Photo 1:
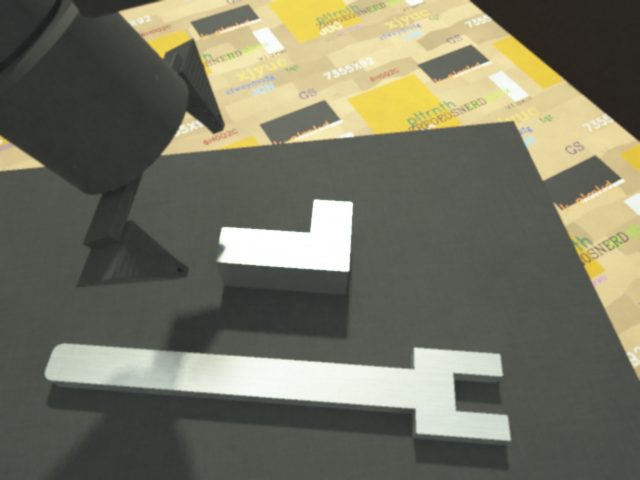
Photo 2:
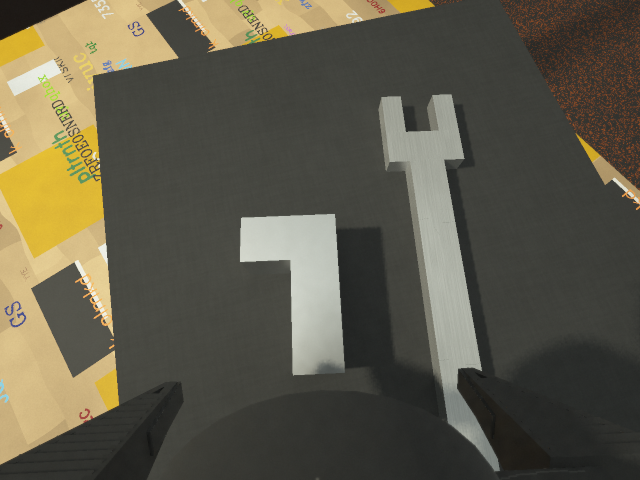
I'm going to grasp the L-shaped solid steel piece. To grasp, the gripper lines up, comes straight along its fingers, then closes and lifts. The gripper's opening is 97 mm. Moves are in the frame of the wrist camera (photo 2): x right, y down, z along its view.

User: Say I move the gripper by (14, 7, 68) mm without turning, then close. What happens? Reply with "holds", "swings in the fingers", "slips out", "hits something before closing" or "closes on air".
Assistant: swings in the fingers

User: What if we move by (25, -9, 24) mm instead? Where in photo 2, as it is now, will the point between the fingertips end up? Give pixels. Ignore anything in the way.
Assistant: (378, 340)

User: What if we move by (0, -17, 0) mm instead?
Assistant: (320, 337)

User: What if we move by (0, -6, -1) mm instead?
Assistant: (320, 368)

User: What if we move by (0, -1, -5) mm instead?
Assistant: (320, 388)

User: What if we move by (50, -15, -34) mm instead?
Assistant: (517, 384)

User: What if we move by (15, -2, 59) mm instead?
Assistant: (349, 334)

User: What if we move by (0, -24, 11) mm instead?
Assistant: (320, 311)
